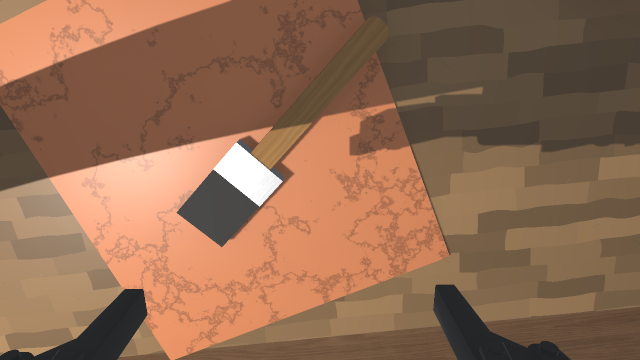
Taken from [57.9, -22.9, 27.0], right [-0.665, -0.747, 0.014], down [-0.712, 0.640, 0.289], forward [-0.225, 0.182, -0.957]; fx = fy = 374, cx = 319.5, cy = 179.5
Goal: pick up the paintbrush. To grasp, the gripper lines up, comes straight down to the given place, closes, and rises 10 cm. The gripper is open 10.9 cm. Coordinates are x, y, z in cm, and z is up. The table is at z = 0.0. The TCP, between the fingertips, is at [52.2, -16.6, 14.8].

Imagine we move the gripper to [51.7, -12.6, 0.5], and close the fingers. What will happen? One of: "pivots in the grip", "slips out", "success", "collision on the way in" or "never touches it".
collision on the way in

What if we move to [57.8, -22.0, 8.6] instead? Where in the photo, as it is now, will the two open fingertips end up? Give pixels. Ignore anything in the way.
[185, 82] and [413, 80]

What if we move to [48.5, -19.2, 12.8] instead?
[269, 295] and [517, 291]

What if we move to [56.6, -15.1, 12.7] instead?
[60, 224] and [326, 220]

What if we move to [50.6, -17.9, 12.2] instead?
[218, 272] and [461, 269]

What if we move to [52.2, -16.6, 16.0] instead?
[130, 323] and [444, 318]

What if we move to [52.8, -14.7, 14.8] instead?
[100, 319] and [385, 315]

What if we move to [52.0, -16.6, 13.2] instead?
[165, 282] and [425, 278]

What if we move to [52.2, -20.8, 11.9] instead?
[240, 204] and [492, 201]
